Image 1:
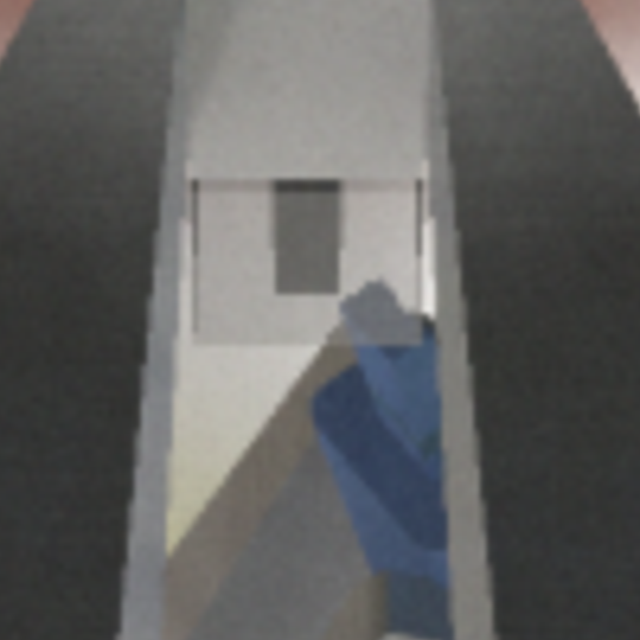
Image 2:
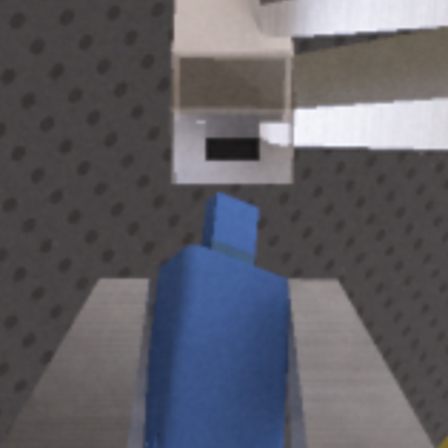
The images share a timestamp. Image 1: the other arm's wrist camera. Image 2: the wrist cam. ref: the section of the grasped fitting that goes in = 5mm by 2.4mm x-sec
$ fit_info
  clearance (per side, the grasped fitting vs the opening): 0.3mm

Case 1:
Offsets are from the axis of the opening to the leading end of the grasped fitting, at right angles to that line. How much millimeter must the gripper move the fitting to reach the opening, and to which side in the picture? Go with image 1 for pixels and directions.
4 mm to the left
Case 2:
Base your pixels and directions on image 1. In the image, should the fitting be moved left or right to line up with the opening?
Left
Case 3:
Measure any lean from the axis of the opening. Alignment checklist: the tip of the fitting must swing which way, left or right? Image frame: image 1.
right
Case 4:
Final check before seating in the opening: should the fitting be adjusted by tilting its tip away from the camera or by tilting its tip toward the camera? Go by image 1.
It should be adjusted by tilting its tip 5° away from the camera.
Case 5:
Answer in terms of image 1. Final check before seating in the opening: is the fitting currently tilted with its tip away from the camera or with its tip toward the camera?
It is tilted with its tip 5° toward the camera.
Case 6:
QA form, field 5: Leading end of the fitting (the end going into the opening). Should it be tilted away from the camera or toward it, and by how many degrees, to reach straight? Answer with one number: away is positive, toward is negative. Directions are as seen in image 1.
5°
